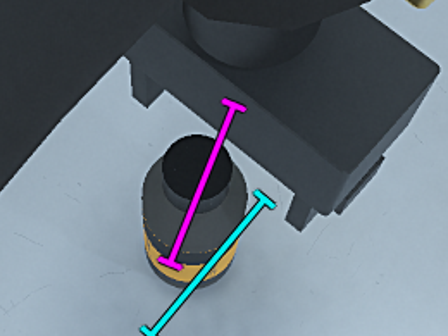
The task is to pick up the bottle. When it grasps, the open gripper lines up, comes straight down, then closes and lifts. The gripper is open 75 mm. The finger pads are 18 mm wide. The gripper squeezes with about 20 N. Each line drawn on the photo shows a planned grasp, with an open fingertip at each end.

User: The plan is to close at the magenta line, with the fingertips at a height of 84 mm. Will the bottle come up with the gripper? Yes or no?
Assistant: Yes
